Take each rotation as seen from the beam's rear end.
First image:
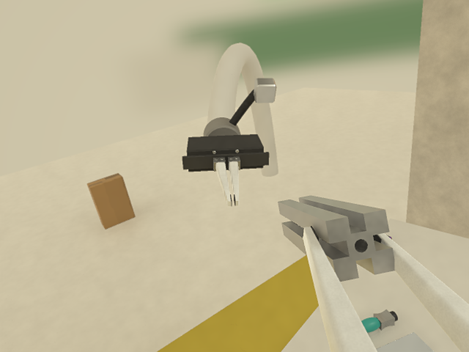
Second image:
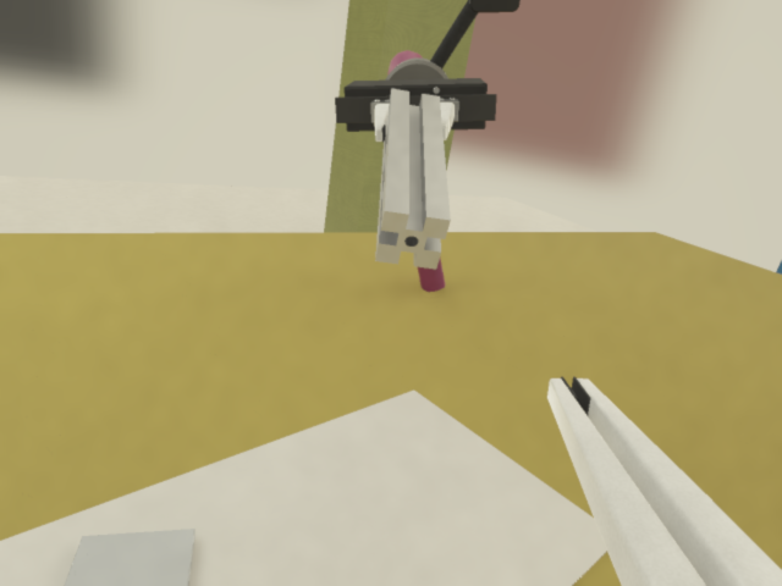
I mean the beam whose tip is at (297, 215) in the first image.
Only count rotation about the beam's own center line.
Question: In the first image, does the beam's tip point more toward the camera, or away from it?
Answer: Away
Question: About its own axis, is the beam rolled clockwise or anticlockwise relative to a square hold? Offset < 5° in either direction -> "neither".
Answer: Anticlockwise
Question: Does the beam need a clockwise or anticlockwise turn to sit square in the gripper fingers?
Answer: Clockwise
